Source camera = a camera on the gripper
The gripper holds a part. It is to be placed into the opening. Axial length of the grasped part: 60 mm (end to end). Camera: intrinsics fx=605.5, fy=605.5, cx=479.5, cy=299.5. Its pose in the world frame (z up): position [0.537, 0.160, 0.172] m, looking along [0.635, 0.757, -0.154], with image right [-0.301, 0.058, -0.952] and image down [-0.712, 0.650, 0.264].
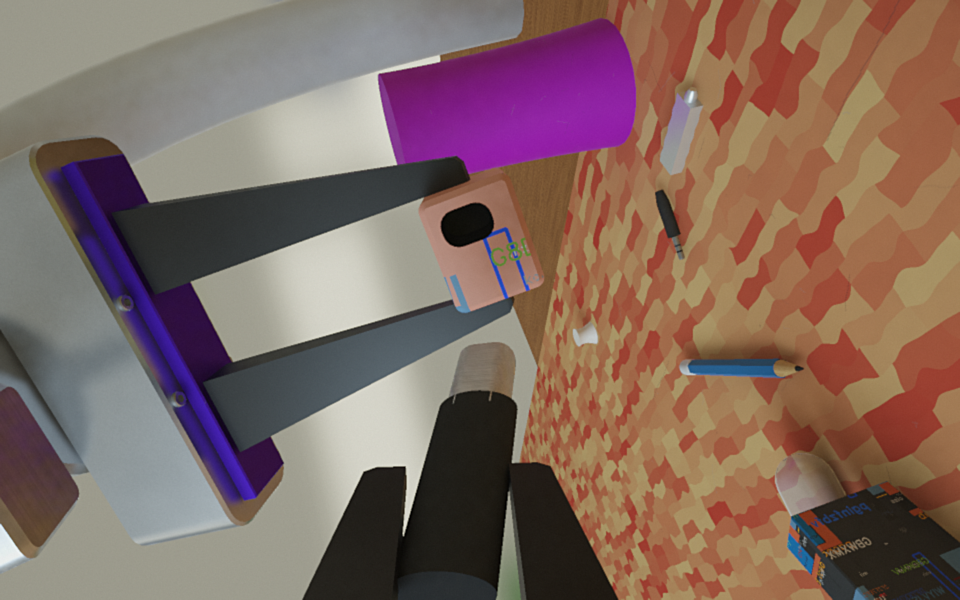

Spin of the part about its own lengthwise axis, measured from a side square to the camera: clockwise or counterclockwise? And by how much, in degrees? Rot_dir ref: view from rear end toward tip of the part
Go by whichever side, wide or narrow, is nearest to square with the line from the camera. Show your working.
Across its tip, its midline runs from [462, 361] to [514, 356]
Square to the camera, that would run from [461, 353] to [514, 364]
So it's rolled about 21° counterclockwise
So: counterclockwise, 21°

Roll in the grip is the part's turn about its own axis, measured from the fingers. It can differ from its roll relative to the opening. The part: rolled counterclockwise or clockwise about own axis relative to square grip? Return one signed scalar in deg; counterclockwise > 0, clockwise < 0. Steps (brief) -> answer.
Across its tip, its midline runs from [462, 361] to [514, 356]
Square in the fingers, that would run from [461, 356] to [514, 360]
So it's rolled about 12° counterclockwise
So: 12

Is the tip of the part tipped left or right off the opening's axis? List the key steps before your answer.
Tip at [487, 358]
50 mm back along its center line: [452, 537]
If it were straight, that would be at [502, 475]
The difference has a component of 49.3 px left
At about 6.25 px/mm, that's 49.3 / 6.25 = 7.9 mm
Its rear end leans asin(7.9 / 50) = 9° that way, so its tip points right
So: right

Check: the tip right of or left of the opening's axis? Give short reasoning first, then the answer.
Tip at [487, 358], opening at [467, 225]
Gap along the axis ≈ 21.5 mm
Pushed straight in, it lands at [484, 329]
Its miss has a component of 16.7 px right
Scale that way ≈ 3.8 px/mm
Offset = 16.7 / 3.8 = 4.4 mm
So: right

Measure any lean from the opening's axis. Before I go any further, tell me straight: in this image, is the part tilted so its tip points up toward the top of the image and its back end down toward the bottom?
Yes

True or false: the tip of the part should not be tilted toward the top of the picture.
True

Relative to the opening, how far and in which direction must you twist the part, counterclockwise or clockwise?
Twist it 9° counterclockwise.

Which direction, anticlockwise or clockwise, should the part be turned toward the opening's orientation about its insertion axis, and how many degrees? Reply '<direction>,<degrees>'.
anticlockwise,9

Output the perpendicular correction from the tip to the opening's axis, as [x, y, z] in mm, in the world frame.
[15.8, -23.8, -1.8]

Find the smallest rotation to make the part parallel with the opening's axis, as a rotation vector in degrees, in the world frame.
[9, -9, 12]

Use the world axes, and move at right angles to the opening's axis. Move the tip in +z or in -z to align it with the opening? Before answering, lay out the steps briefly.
Move right ≈ -4.4 mm, along [-0.27, 0.08, -0.96]
Move down in the image ≈ -28.3 mm, along [-0.52, 0.83, 0.21]
z: -4.4 × -0.96 + -28.3 × 0.21 = -1.7 mm
So: -z

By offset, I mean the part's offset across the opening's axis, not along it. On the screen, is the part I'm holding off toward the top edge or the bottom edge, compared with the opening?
bottom

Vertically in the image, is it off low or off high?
Low
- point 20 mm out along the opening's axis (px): [468, 238]
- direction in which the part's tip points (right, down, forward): [0.13, -0.50, 0.86]
